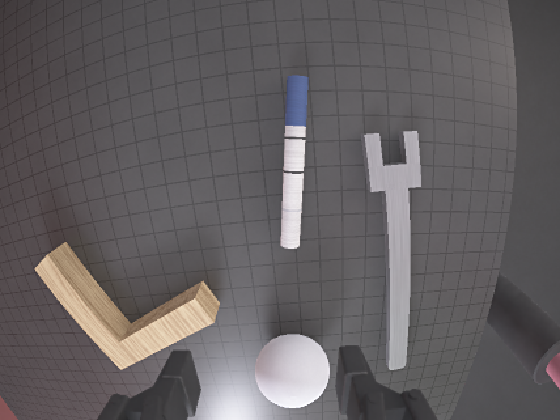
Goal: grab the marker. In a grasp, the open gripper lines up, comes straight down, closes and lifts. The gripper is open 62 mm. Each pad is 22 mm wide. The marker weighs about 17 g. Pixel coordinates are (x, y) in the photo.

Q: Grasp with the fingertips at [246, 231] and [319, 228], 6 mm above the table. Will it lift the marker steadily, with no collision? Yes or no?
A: Yes
